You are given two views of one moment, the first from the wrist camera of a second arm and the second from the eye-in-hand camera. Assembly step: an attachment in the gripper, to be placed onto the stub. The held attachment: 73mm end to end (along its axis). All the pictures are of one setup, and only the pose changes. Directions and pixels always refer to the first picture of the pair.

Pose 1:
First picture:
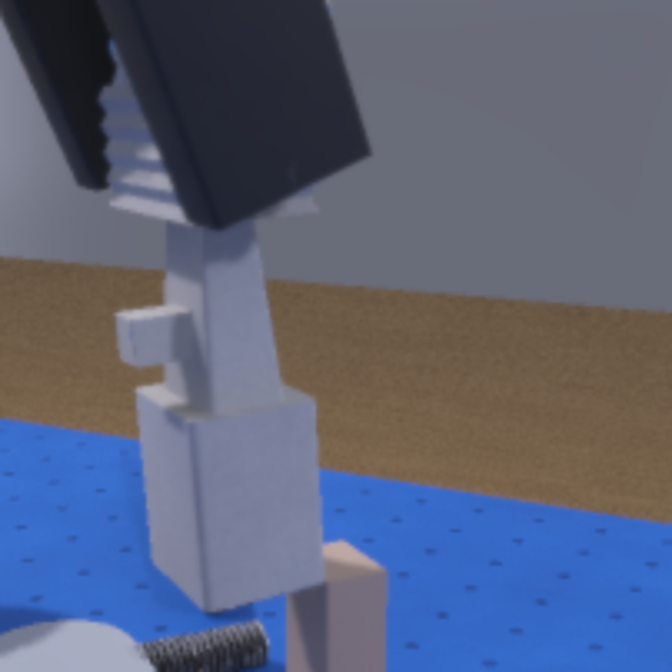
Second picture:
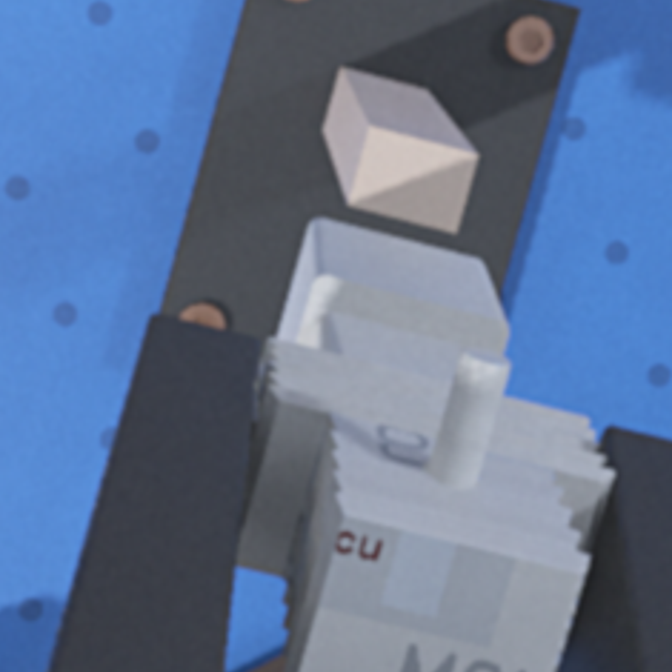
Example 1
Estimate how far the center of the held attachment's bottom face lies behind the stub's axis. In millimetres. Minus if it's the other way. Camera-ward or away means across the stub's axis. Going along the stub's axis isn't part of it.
-5.8
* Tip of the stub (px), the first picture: [335, 560]

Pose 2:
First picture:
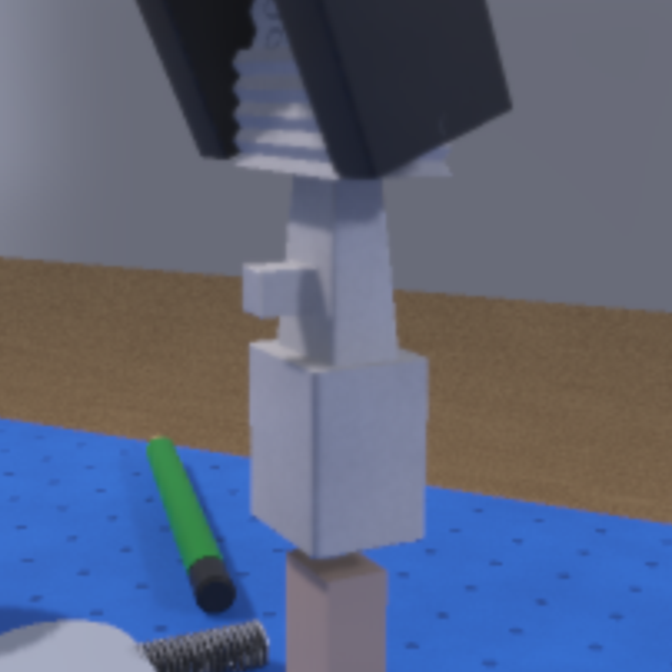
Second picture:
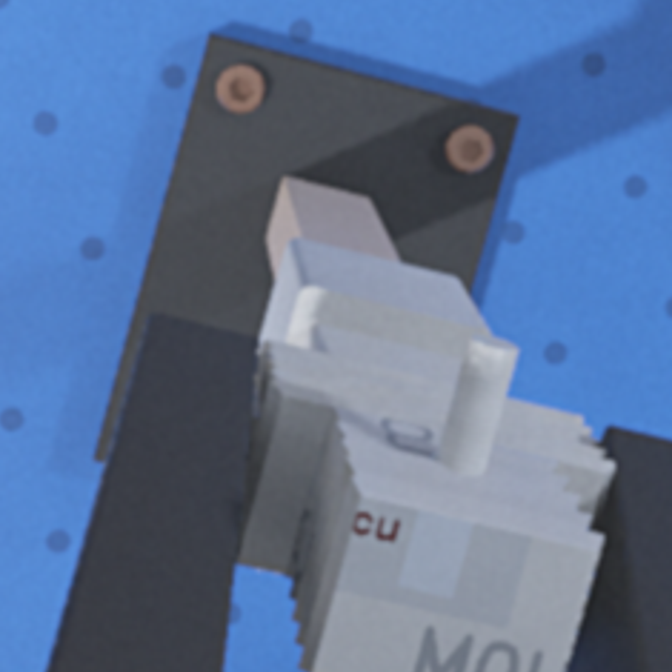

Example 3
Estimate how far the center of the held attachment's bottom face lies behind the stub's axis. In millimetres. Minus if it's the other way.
0.0
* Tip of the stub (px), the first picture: [335, 560]
